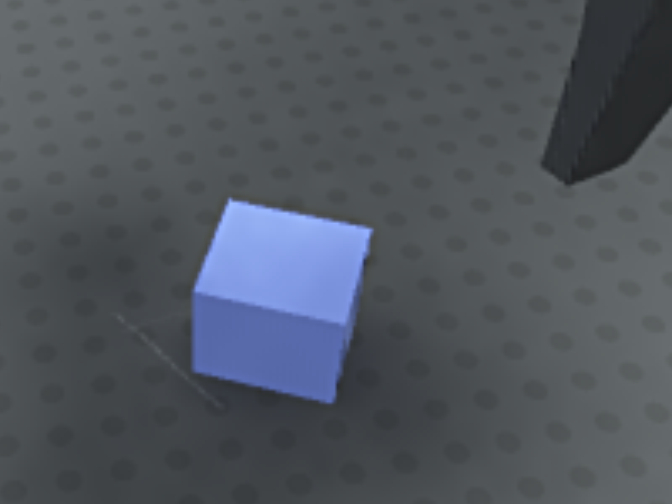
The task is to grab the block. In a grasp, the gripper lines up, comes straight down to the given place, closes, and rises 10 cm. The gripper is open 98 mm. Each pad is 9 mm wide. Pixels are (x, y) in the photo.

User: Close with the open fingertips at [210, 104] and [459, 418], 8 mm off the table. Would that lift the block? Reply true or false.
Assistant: false
